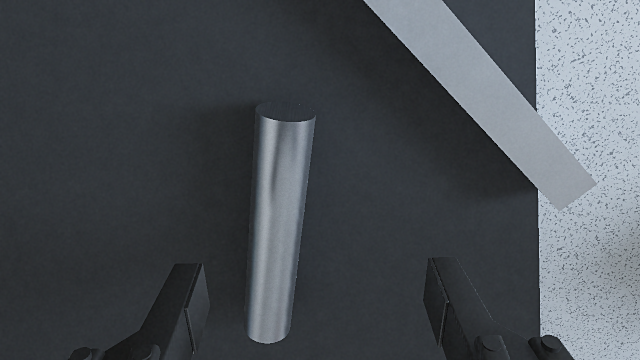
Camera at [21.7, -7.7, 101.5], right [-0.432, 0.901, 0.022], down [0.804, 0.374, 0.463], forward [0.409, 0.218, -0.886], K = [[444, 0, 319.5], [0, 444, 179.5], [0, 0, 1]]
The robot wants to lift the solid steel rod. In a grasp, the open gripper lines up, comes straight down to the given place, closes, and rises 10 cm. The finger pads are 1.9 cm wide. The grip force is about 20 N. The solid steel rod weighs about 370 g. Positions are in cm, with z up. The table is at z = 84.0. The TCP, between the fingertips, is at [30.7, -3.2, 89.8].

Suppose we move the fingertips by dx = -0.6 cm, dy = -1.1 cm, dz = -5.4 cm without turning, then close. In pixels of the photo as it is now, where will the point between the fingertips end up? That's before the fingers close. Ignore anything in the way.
[297, 181]

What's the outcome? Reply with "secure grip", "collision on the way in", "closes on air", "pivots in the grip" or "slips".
secure grip

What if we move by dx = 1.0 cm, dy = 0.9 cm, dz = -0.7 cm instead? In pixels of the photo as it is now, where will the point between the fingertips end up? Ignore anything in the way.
[326, 296]

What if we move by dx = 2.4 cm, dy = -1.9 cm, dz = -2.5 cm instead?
[246, 266]

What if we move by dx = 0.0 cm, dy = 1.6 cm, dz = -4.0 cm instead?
[349, 232]

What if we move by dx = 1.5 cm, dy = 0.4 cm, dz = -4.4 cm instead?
[307, 243]
